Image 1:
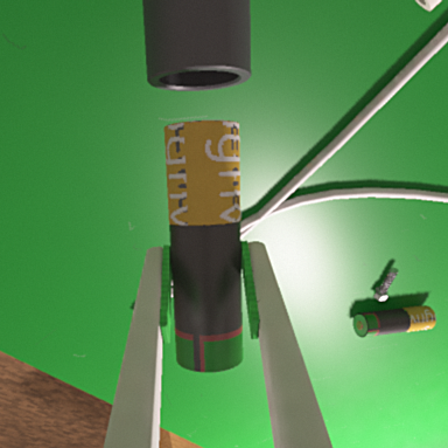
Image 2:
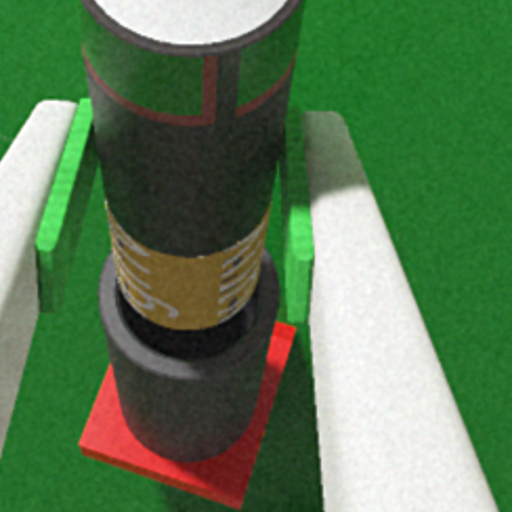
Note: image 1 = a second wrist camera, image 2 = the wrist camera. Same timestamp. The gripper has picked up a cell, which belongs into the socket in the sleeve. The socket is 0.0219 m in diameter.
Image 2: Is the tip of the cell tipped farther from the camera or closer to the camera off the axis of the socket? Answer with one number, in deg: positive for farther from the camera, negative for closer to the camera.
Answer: 0
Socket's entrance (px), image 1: x=199, y=80
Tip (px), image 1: x=201, y=124
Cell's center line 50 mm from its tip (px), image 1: x=207, y=297
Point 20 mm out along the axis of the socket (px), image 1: x=201, y=156
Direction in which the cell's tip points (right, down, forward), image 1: [-0.04, -0.97, -0.22]
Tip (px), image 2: x=188, y=261
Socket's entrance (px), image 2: x=189, y=289
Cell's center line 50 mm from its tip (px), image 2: x=189, y=77
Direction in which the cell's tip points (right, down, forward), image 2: [-0.03, 0.47, 0.88]
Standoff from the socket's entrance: 11.4 mm
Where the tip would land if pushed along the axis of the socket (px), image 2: x=187, y=289
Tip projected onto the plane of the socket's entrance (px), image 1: x=199, y=80
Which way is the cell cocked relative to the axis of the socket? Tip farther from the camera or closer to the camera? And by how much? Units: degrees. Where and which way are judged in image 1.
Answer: 0°
